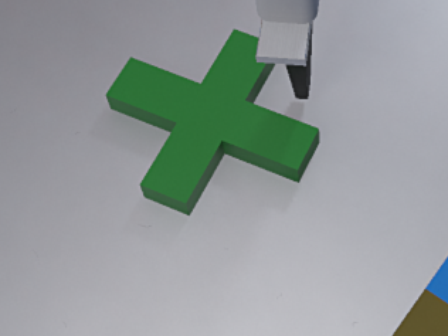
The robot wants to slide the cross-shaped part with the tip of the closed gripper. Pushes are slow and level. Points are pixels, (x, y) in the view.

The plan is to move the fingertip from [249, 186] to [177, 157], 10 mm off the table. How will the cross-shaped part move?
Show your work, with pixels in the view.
In the view, it goes mostly left.
The center of mass is at [212, 118].
The push's line passes below the center of mass.
Pushing left, below the center of mass, turns it clockwise.
Answer: It slides, and turns clockwise by about 20° (seen from above).
